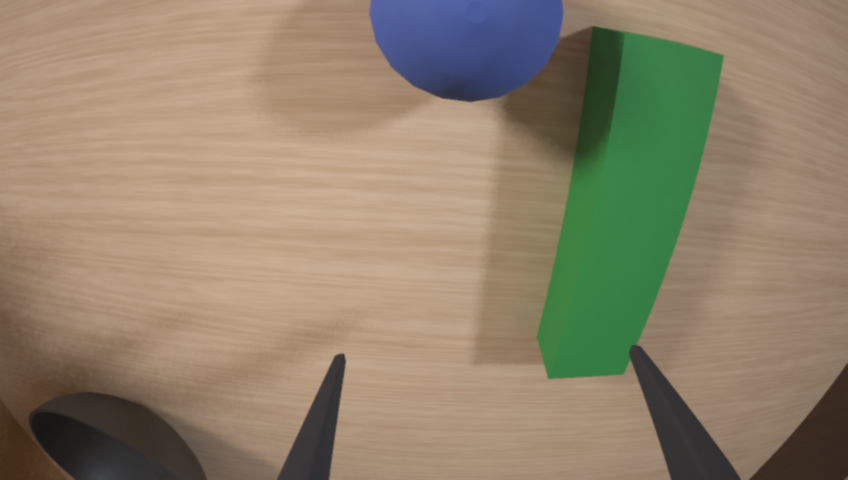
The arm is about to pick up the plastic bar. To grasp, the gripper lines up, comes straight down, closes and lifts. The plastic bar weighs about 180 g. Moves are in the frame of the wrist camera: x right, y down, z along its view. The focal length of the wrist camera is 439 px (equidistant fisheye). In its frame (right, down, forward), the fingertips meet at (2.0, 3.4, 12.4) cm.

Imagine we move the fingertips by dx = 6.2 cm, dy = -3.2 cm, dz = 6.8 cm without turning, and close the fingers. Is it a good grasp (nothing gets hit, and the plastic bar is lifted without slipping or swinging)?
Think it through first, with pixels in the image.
Open fingertips: (512, 244) and (680, 242)
Their height above the table: 0.5 cm
Way in: clear.
The fingers overlap it by 2.6 cm from their tips.
Width at the pads: 4.1 cm
Once gripped, the pads press on it head-on.
Weight: about 180 g
Center of mass: (620, 224), 1.6 cm horizontally from the middle of where it's gripped
The pads can hold that.
Answer: Yes.

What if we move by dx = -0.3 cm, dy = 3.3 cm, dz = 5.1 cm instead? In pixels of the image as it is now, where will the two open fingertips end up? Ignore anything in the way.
(360, 399) and (564, 394)

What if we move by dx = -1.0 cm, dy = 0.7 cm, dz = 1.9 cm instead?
(326, 362) and (578, 358)

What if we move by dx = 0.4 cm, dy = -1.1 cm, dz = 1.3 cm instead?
(364, 315) and (626, 309)
